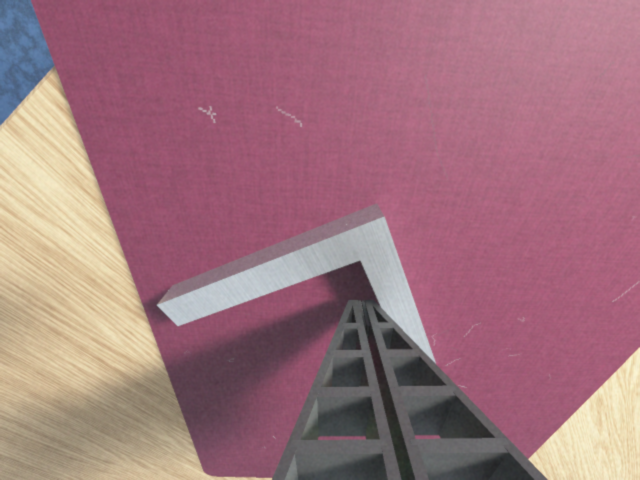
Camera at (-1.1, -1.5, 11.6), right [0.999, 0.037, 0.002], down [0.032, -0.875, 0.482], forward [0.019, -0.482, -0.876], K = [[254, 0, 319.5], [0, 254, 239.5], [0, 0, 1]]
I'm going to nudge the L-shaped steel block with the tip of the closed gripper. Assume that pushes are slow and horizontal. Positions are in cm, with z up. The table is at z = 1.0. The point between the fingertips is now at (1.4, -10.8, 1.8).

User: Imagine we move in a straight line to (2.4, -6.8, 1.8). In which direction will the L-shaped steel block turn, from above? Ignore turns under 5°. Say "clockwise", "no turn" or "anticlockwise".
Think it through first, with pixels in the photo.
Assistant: The push goes from (360, 307) to (392, 240).
In the photo, it goes mostly up.
The center of mass is at (340, 296).
The push's line passes right of the center of mass.
Pushing up, right of the center of mass, turns it counterclockwise.
Answer: anticlockwise
